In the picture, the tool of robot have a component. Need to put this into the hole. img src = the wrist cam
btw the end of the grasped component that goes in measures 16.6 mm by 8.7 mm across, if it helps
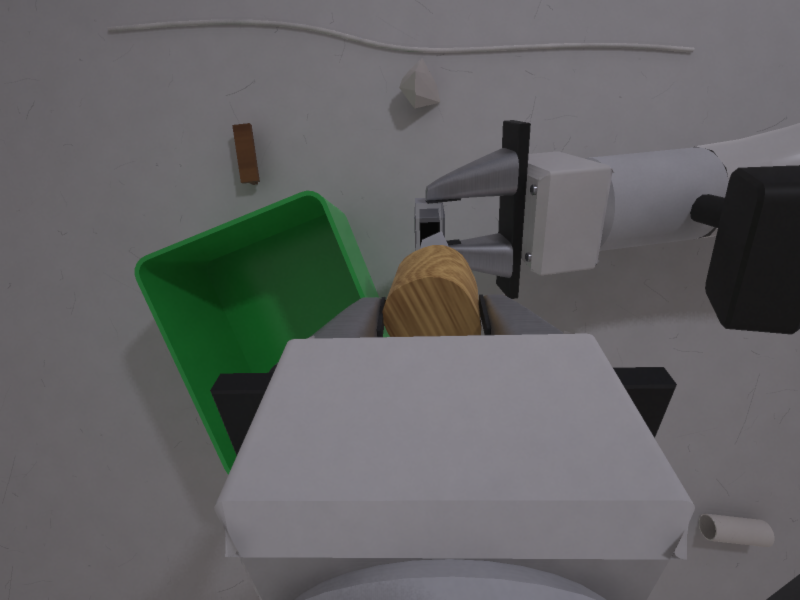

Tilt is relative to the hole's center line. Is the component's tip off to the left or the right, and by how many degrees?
The right, 5°
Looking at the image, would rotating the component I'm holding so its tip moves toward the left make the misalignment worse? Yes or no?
No
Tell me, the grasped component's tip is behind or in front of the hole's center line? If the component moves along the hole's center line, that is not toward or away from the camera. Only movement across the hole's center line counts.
in front
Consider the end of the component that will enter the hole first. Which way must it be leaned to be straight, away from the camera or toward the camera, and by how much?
Toward the camera, 2°
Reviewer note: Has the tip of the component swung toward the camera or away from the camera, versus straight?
The tip has swung 2° away from the camera.
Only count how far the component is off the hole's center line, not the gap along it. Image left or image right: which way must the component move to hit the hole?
Image left
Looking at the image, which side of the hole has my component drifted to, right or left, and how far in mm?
Right, 4.2 mm
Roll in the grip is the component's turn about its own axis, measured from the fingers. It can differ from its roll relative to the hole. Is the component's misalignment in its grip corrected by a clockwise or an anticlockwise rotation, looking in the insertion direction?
Clockwise
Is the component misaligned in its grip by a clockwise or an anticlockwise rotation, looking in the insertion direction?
Anticlockwise
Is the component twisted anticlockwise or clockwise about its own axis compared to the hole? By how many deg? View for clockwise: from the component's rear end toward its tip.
25° anticlockwise
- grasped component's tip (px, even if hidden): x=440, y=250
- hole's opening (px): x=430, y=240
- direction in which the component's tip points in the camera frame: [0.11, -0.44, 0.89]
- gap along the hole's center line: 18.4 mm
